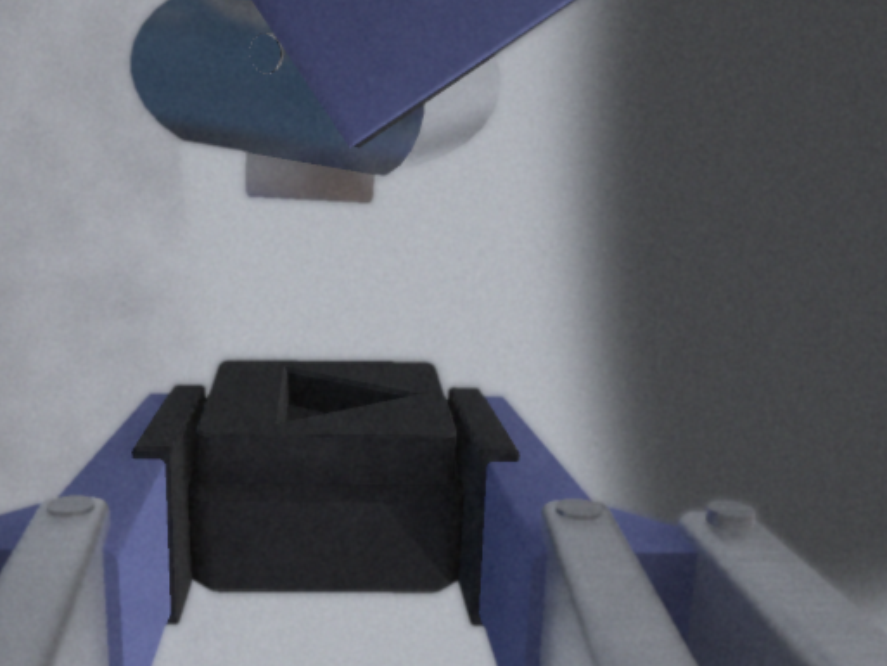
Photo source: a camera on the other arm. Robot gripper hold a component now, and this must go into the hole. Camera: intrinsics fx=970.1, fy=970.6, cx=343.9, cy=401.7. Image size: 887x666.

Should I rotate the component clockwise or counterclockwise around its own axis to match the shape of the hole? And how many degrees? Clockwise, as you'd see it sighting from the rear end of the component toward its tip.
Counterclockwise, 31°

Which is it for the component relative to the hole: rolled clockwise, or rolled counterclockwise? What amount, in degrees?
Clockwise, 31°

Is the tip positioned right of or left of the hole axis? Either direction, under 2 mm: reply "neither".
Left

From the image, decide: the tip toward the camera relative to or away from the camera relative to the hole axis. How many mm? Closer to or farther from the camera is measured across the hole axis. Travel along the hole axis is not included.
Away, 5 mm

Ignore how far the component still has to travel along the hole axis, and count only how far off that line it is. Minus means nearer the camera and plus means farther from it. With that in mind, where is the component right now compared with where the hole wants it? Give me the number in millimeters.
+5 mm

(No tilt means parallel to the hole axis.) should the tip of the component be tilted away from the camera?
no
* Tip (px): [310, 192]
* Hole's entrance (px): [327, 393]
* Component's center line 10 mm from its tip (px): [313, 118]
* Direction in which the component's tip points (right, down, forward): [-0.05, 0.90, 0.42]
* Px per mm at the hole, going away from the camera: 2.5
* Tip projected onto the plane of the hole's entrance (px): [310, 380]
